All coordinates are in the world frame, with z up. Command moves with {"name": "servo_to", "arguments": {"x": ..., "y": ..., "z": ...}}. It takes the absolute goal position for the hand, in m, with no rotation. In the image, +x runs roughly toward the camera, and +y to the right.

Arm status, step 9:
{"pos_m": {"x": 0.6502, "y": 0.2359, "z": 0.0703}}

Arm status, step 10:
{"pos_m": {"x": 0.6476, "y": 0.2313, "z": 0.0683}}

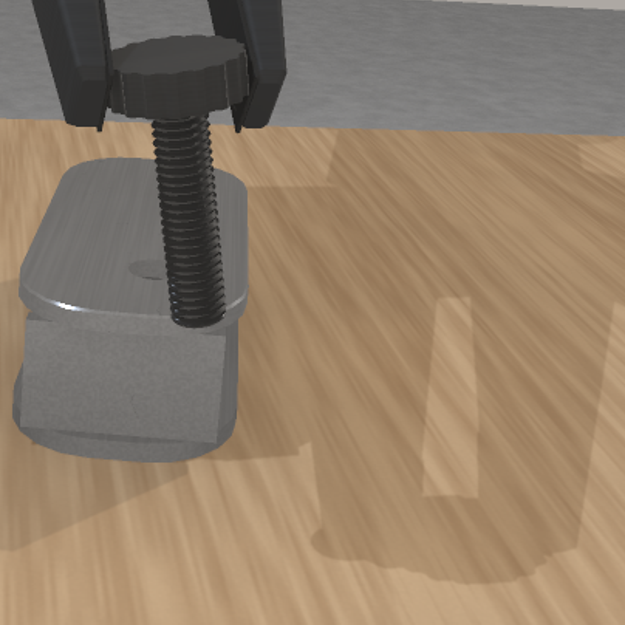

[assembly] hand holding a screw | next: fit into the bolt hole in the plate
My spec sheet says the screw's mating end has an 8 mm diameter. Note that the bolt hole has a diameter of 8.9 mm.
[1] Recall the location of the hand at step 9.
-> {"x": 0.6502, "y": 0.2359, "z": 0.0703}
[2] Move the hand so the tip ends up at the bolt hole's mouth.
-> {"name": "servo_to", "arguments": {"x": 0.6064, "y": 0.2228, "z": 0.0570}}
